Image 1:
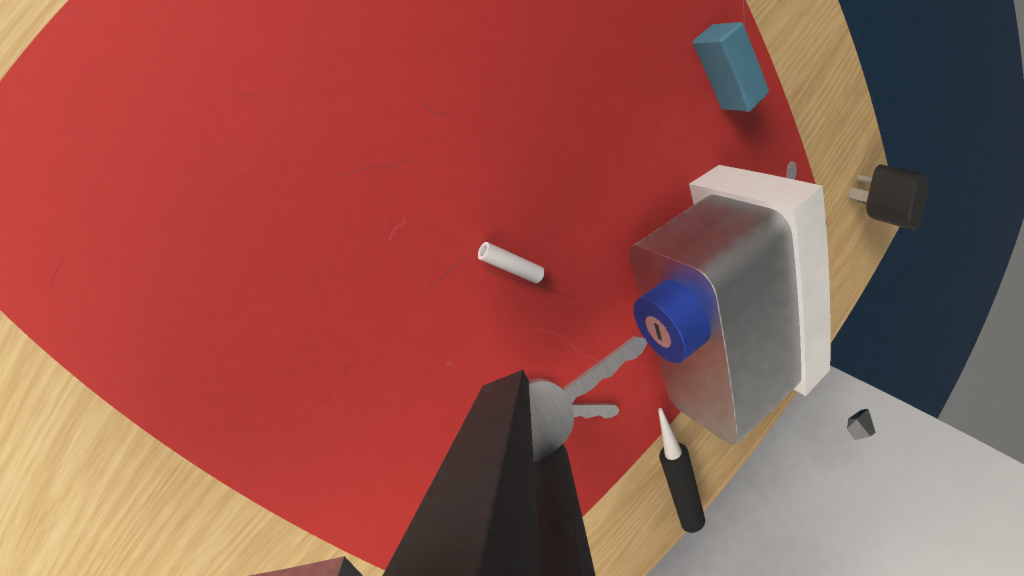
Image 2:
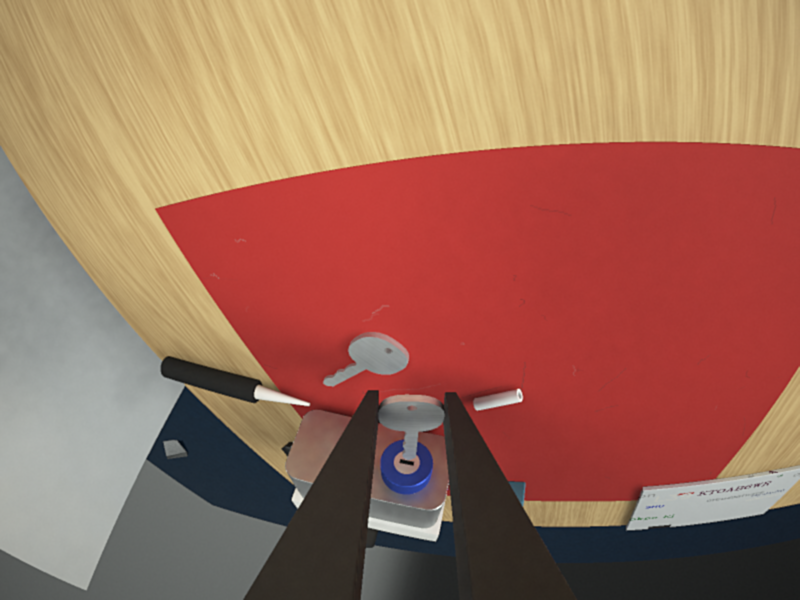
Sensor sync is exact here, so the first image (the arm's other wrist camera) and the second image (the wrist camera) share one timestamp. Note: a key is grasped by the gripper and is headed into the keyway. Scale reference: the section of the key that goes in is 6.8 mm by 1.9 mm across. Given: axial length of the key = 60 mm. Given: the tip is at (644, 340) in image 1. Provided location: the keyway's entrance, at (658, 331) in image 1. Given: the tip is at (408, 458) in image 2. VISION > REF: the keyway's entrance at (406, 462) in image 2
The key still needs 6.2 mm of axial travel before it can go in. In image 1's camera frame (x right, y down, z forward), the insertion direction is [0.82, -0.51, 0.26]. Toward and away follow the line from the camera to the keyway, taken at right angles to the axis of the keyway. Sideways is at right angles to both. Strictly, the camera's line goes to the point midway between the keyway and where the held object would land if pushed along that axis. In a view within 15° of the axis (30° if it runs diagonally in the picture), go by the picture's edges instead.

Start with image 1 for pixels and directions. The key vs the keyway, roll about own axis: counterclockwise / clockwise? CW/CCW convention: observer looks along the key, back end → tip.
counterclockwise
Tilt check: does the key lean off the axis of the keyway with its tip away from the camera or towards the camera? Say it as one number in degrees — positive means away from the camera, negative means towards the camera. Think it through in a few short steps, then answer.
If it were straight, the key would be seen about 67° from end-on
It's seen about 66° from end-on
Its back end leans 67 - 66 = 1° towards the camera, so its tip points away from the camera
So: 1
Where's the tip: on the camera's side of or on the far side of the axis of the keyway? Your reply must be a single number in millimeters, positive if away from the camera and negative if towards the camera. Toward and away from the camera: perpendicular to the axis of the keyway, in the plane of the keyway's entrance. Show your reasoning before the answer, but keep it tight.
Image 1: tip at (644, 340), keyway at (658, 331)
Image 2: tip at (408, 458), keyway at (406, 462)
Let g be the gap along the axis, d the offset away from image 1's camera, and s the offset downward in image 1
s ≈ -0.5 mm
In image 1 it looks 5.4 mm out along the axis: 0.91 g + 0.42 d = 5.4
In image 2 it looks 2.2 mm out along the axis: 0.38 g + 0.77 d - 0.52 s = 2.2
Solving: g = 6.2 mm, d = -0.5 mm
So: -0.5
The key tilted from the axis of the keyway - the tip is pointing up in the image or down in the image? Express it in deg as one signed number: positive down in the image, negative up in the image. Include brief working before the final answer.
Tip at (644, 340)
30 mm back along its center line: (576, 391)
If it were straight, that would be at (575, 390)
The difference has a component of 0.9 px down in the image
At about 3.08 px/mm, that's 0.9 / 3.08 = 0.3 mm
Its back end leans asin(0.3 / 30) = 1° that way, so its tip points up in the image
So: -1
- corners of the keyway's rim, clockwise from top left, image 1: (653, 322), (658, 324), (662, 341), (658, 338)
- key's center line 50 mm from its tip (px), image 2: (411, 410)
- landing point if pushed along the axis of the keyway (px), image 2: (408, 462)
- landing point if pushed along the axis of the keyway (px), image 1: (657, 330)
